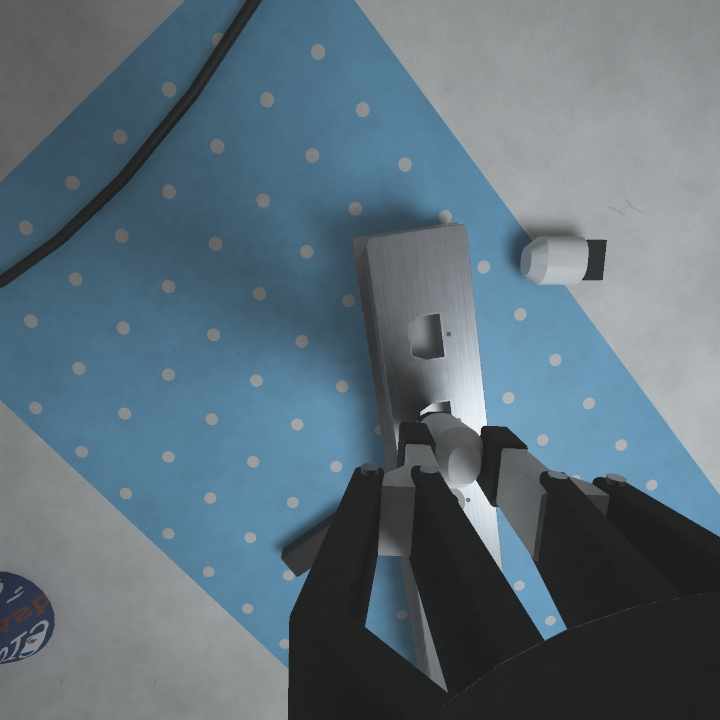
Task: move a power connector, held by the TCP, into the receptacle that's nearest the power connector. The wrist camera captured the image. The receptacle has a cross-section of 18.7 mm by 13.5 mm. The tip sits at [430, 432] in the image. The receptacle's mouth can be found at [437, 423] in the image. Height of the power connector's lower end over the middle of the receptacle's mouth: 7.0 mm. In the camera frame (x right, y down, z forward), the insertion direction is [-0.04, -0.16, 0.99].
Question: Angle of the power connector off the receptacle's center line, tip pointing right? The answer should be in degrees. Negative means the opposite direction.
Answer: -7
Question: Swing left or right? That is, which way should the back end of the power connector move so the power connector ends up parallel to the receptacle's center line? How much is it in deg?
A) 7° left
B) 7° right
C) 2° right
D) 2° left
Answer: A
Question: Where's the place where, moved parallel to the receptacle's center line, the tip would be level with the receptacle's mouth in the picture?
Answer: [426, 427]
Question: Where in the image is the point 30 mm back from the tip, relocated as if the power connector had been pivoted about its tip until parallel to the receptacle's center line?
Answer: [448, 462]
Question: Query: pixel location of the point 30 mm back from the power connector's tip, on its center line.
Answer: [458, 459]
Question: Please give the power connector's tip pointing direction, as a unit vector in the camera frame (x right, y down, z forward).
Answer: [-0.16, -0.13, 0.98]
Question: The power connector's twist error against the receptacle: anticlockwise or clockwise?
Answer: The twist error is clockwise.
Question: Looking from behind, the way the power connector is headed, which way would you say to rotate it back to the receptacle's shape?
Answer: Counterclockwise.
